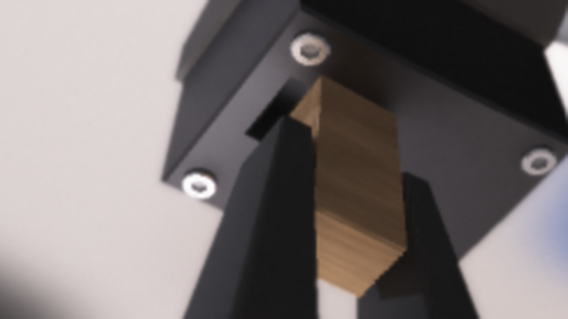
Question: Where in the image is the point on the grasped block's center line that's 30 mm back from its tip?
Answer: (338, 230)
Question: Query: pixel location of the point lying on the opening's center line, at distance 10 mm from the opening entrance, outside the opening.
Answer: (312, 168)
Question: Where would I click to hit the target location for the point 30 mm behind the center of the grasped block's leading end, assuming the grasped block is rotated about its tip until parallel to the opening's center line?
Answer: (343, 247)
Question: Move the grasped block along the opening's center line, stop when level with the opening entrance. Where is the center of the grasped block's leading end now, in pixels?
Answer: (340, 113)
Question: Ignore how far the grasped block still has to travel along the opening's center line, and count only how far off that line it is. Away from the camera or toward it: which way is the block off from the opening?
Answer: toward
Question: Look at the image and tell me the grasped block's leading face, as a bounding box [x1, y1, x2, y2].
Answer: [289, 76, 391, 155]
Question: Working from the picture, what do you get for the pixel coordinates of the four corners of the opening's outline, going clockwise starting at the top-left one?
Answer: (290, 76), (384, 123), (335, 178), (243, 134)
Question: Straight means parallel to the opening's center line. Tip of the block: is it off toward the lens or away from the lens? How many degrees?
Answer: Away from the lens, 6°
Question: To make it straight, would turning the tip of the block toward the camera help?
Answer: Yes
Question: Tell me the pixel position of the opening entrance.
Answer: (313, 129)
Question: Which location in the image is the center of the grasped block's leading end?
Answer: (340, 117)
